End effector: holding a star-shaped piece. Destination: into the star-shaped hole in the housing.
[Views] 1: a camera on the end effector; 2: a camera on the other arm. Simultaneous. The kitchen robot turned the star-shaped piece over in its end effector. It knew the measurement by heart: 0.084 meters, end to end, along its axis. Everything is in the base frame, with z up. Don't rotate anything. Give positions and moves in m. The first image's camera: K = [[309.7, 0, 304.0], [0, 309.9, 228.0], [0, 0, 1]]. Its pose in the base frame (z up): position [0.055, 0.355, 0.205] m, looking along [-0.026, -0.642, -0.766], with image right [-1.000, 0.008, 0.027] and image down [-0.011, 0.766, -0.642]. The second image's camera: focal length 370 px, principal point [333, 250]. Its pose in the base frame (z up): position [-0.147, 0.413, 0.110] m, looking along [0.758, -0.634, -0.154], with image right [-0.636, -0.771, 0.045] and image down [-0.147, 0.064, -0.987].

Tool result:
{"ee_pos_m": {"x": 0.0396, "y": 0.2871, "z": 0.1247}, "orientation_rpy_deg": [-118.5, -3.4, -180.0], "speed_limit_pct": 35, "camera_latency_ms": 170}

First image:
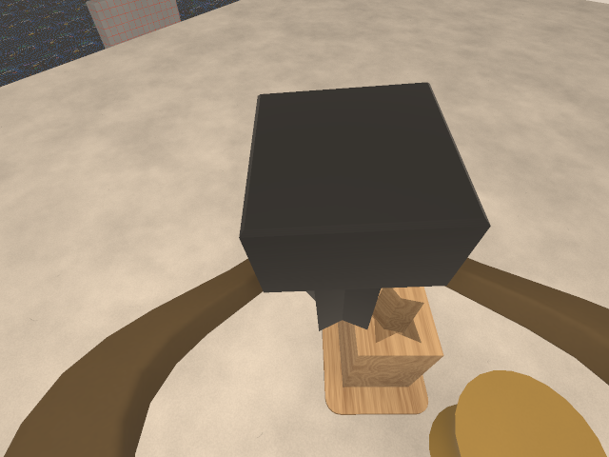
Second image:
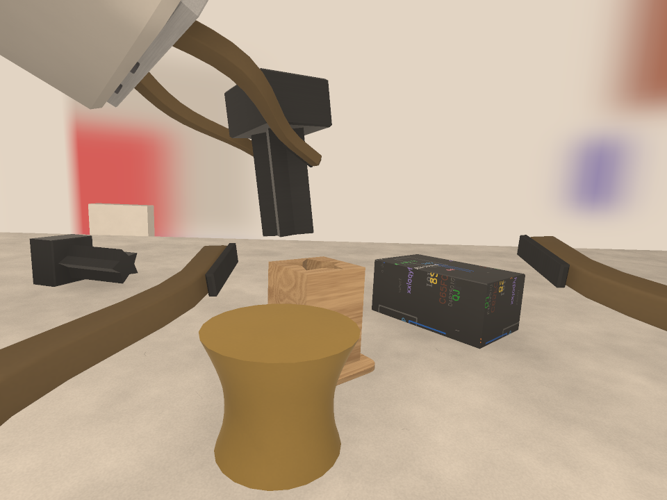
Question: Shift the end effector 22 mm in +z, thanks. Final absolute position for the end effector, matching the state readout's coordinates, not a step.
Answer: {"x": 0.0396, "y": 0.2871, "z": 0.1467}
